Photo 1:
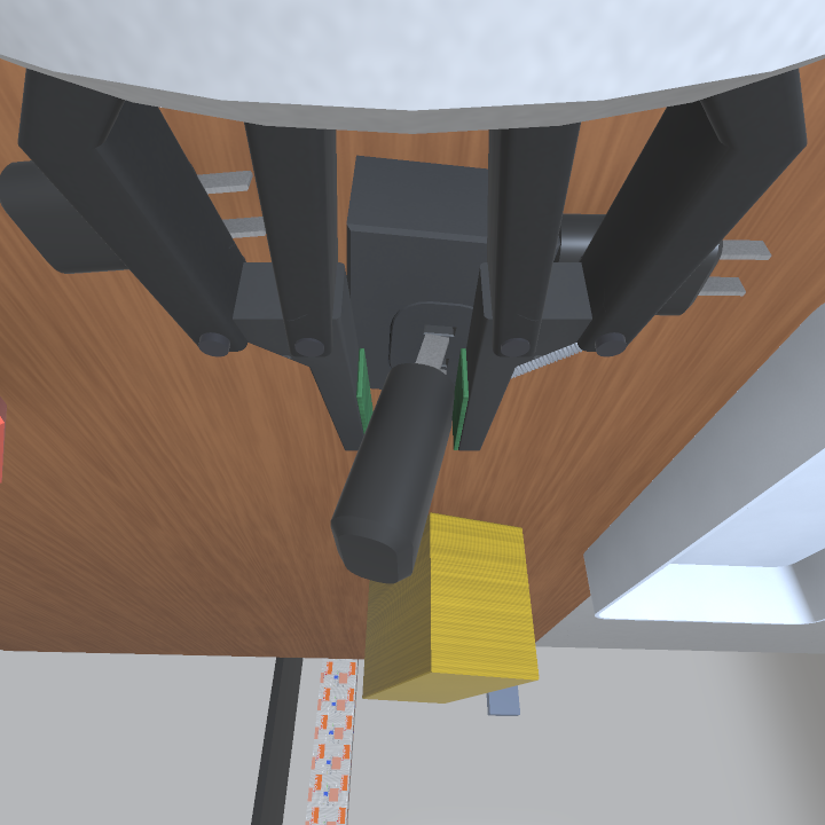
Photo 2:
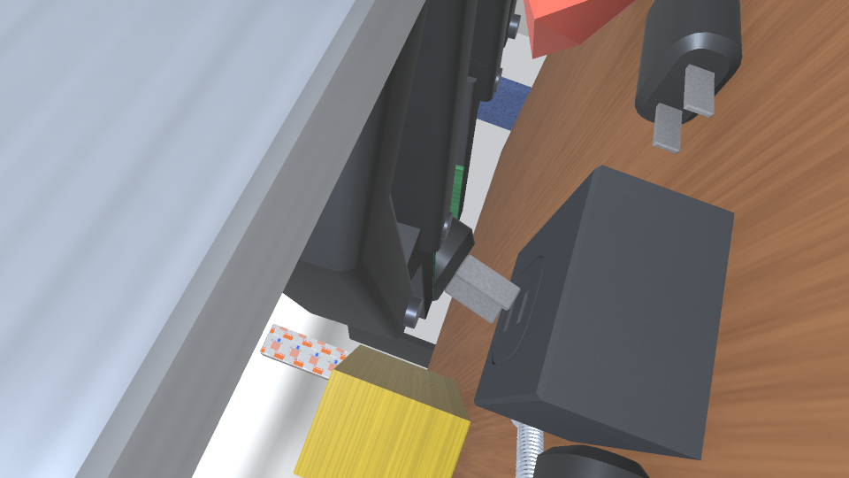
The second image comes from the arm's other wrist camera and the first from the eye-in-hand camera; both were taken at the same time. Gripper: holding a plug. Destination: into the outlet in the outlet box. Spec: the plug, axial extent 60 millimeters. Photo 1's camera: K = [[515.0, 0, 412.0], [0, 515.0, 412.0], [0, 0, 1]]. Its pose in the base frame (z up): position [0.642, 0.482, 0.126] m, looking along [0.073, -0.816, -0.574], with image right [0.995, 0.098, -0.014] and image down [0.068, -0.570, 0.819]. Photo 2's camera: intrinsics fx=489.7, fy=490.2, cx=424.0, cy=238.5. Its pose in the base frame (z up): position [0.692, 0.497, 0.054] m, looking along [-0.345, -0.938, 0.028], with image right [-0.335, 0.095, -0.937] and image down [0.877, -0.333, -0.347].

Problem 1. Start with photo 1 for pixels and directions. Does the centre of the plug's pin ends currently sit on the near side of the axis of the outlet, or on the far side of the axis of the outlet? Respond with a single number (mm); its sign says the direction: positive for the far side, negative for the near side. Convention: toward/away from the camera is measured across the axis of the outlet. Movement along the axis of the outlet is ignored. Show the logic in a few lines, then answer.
Photo 1: leading end at (436, 353), outlet at (436, 346)
Photo 2: leading end at (506, 307), outlet at (515, 311)
Let g be the gap along the axis, d the offset away from photo 1's camera, and s the offset to the right in photo 1
s ≈ 0.0 mm
In photo 1 it looks 1.7 mm out along the axis: 0.74 g + 0.67 d = 1.7
In photo 2 it looks 2.5 mm out along the axis: 0.98 g + 0.18 d - 0.08 s = 2.5
Solving: g = 2.6 mm, d = -0.4 mm
=> -0.4
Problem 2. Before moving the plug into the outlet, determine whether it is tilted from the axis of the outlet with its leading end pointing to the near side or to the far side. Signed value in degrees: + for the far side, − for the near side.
3
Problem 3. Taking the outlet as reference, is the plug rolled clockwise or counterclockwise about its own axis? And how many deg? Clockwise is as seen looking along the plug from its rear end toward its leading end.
6° counterclockwise
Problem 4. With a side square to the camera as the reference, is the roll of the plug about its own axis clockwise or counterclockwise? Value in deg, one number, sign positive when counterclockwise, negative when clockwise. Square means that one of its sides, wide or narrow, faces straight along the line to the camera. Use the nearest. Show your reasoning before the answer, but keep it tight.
Across its leading end, its midline runs from (425, 351) to (448, 355)
Square to the camera, that would run from (425, 349) to (447, 356)
So it's rolled about 10° counterclockwise
=> 10
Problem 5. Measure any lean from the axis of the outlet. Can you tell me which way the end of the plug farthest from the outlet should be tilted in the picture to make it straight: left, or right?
Right
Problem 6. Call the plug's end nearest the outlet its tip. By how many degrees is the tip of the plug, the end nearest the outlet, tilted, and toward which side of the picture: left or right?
14° to the right
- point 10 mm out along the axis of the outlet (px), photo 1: (437, 374)
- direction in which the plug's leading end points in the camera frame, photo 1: [0.26, -0.77, 0.58]
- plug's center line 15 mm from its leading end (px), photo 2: (456, 274)
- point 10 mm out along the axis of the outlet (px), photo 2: (478, 297)
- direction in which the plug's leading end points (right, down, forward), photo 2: [0.83, 0.55, -0.10]
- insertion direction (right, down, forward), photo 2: [0.94, 0.35, -0.03]
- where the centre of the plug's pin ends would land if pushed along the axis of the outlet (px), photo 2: (516, 311)
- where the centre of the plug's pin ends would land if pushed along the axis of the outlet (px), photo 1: (436, 346)
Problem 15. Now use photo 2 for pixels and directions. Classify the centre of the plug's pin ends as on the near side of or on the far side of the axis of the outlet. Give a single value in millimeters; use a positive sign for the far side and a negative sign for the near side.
-0.3
